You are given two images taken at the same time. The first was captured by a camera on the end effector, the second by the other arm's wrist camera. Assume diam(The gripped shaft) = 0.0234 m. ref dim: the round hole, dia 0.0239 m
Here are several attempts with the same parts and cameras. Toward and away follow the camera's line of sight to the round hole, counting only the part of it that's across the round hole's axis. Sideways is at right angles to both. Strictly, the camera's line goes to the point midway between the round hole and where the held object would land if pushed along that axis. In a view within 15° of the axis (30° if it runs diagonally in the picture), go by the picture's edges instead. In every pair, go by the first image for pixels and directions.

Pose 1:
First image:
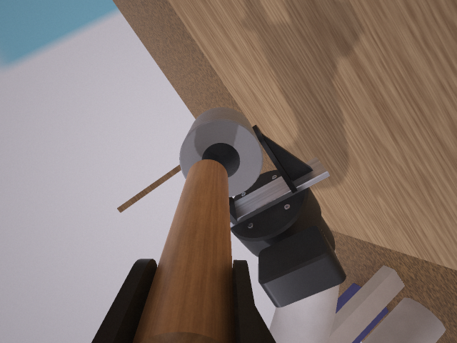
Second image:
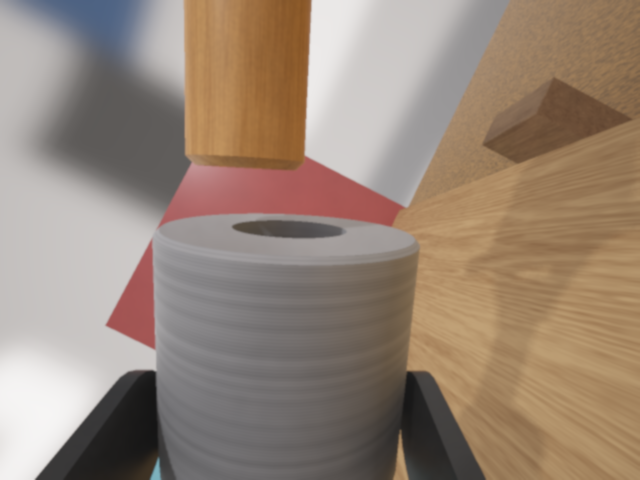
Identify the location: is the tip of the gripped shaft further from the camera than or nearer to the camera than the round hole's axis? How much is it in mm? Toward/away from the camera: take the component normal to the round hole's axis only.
further, 6.0 mm

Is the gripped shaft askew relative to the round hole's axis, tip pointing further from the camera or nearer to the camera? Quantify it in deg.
0 degrees

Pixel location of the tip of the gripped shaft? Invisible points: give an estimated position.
(208, 177)

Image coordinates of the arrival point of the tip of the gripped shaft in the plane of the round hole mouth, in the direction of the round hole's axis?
(209, 169)

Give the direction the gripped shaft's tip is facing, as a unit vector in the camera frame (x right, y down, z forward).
[-0.01, -0.38, 0.93]

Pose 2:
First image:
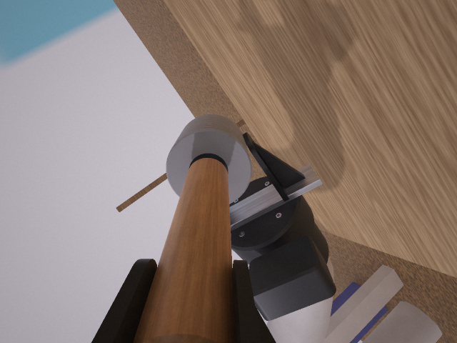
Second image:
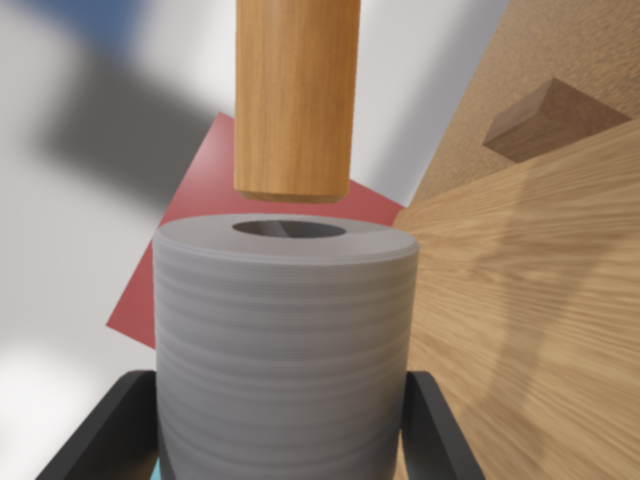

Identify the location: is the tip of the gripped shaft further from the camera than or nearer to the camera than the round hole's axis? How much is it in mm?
nearer, 0.2 mm

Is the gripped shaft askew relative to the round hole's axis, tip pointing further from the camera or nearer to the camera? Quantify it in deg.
0 degrees

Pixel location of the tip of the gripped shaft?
(208, 175)

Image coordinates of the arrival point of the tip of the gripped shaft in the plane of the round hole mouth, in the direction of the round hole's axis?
(208, 171)

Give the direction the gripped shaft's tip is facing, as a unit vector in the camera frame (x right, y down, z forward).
[-0.01, -0.39, 0.92]

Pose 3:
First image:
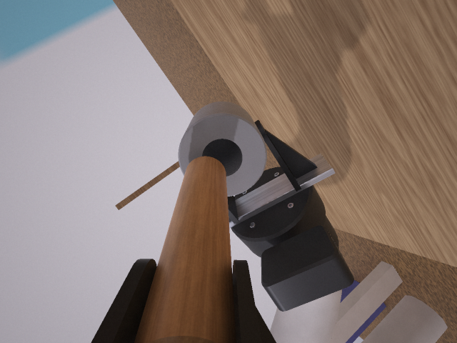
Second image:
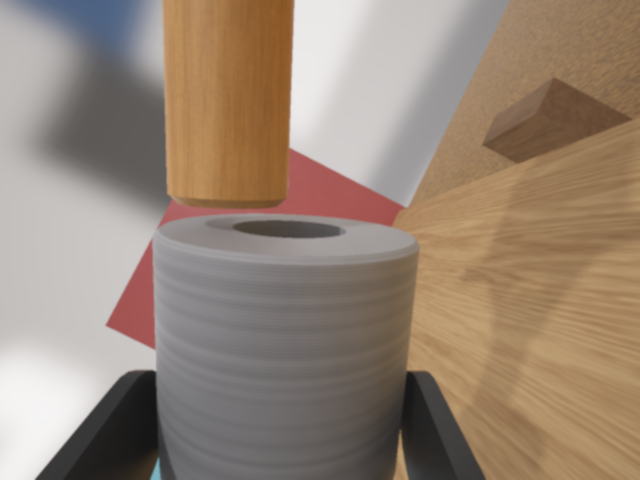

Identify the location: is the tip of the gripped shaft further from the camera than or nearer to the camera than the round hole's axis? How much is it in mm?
further, 8.6 mm

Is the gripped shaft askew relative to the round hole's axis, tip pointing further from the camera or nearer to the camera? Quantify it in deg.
nearer, 1 degree

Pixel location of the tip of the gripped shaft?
(205, 173)

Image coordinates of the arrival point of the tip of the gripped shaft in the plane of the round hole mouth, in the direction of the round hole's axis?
(206, 170)

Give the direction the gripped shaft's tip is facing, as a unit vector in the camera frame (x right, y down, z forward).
[-0.03, -0.40, 0.91]

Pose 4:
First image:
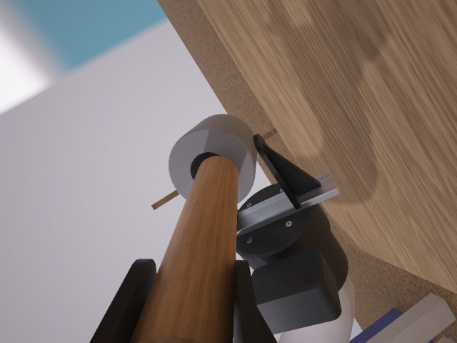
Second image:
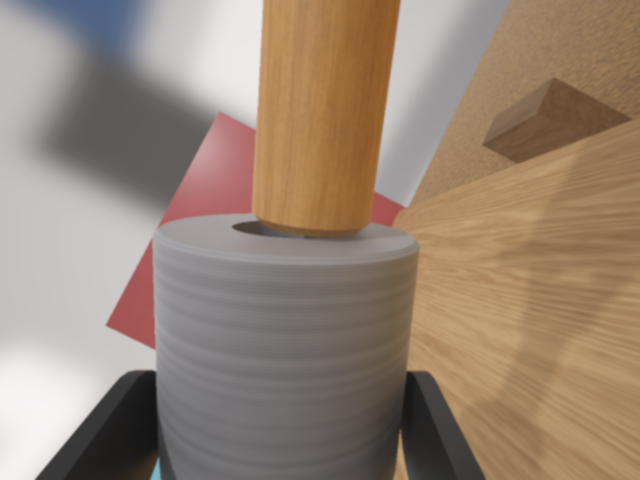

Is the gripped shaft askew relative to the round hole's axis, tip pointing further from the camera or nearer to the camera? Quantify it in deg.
0 degrees

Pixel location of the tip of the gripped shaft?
(218, 173)

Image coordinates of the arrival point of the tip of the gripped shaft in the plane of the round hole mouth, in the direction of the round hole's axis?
(218, 172)

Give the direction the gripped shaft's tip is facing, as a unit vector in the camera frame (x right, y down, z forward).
[0.06, -0.41, 0.91]

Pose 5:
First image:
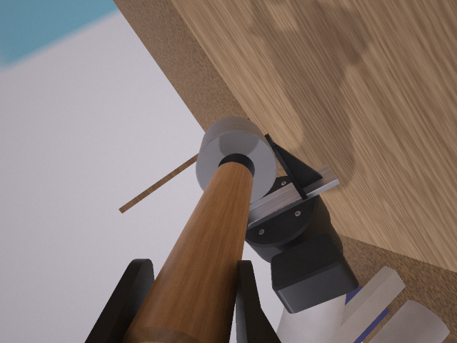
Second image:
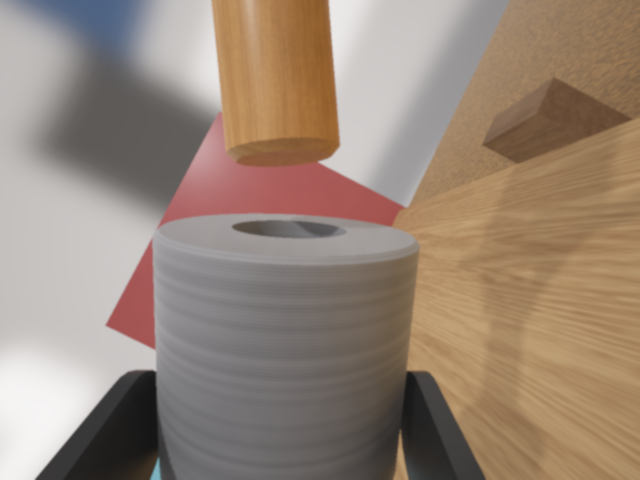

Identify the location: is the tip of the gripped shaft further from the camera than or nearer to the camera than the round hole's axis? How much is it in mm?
nearer, 0.6 mm

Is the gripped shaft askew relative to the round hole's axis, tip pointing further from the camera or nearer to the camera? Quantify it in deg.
further, 2 degrees

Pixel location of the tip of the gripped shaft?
(233, 179)

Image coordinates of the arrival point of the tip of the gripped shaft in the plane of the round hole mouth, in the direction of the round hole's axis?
(232, 170)

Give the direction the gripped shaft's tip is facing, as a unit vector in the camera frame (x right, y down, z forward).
[0.16, -0.36, 0.92]

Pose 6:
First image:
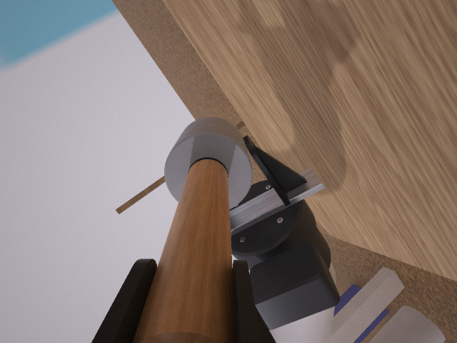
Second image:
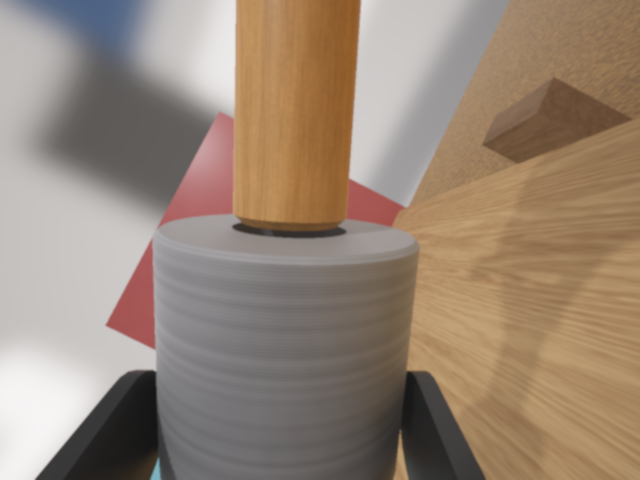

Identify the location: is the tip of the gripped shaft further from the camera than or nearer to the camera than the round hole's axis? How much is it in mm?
0.0 mm

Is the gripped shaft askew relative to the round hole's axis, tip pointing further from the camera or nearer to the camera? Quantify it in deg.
0 degrees

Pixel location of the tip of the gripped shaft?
(208, 177)

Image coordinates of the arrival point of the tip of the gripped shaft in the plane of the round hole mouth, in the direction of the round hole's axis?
(208, 176)

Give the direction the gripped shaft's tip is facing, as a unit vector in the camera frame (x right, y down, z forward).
[-0.01, -0.38, 0.93]
